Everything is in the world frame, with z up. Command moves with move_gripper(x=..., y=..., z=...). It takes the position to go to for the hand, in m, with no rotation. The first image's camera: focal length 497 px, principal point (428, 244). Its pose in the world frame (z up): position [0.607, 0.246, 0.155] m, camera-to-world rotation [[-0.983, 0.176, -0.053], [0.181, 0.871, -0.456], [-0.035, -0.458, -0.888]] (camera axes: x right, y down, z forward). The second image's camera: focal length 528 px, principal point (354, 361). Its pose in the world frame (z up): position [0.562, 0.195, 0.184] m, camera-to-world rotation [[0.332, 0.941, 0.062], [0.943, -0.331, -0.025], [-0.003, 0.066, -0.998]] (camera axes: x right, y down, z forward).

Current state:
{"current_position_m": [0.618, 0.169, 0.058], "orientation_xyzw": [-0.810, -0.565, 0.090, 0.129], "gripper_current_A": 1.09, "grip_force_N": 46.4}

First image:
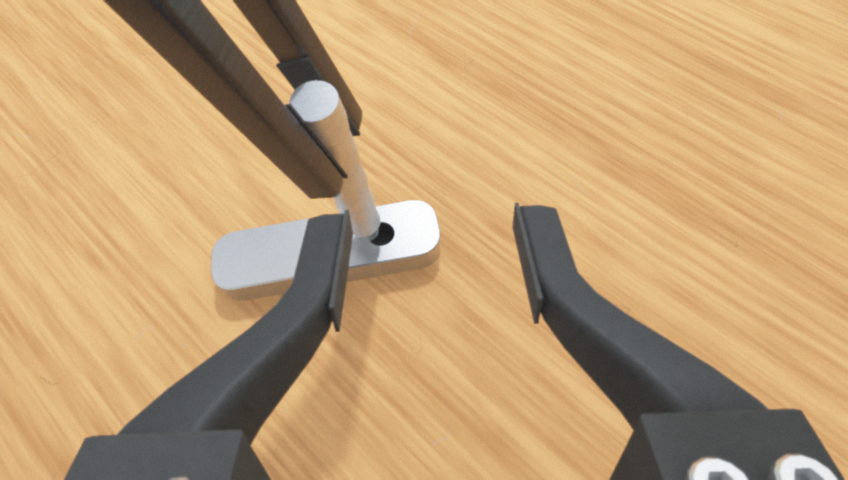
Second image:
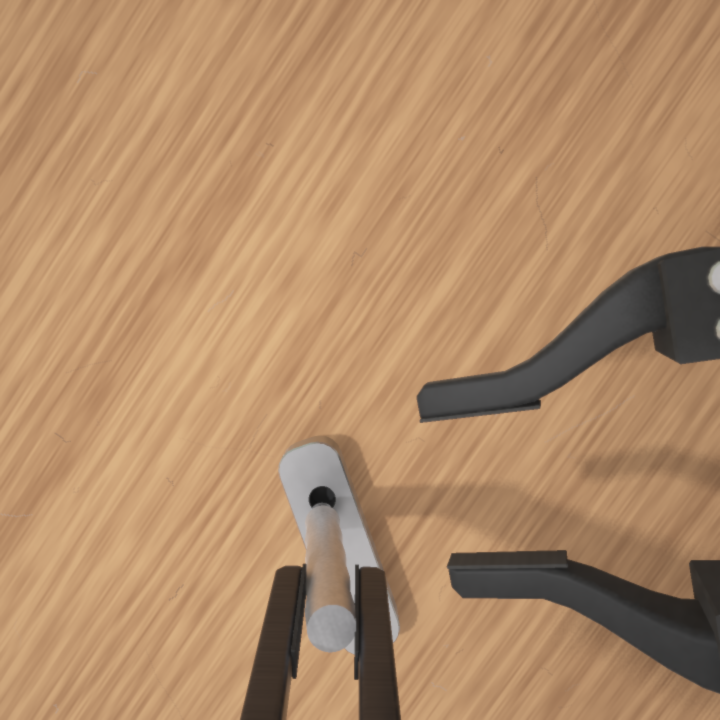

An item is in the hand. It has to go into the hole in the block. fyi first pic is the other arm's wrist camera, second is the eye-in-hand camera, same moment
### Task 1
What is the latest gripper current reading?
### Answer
1.09 A
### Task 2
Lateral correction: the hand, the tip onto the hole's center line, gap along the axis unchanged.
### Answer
move_gripper(x=0.614, y=0.171, z=0.058)
